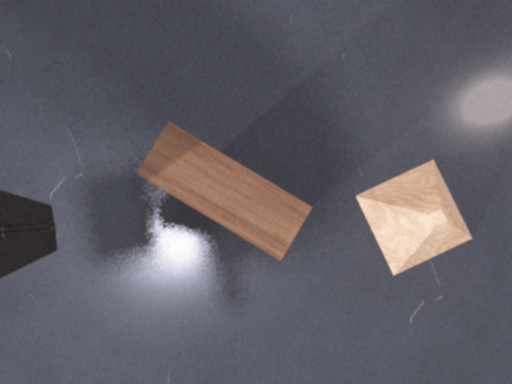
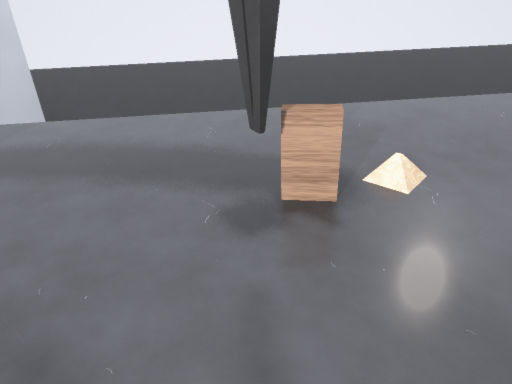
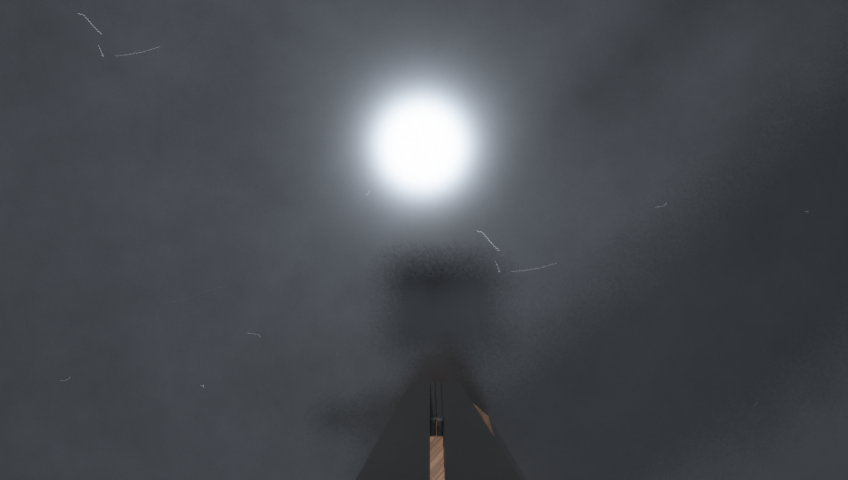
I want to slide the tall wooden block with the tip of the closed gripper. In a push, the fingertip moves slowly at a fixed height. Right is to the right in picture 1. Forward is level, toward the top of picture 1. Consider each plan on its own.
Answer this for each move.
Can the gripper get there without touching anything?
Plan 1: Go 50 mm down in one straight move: Yes
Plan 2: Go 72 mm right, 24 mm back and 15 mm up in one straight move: Yes
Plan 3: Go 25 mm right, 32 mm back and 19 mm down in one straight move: Yes
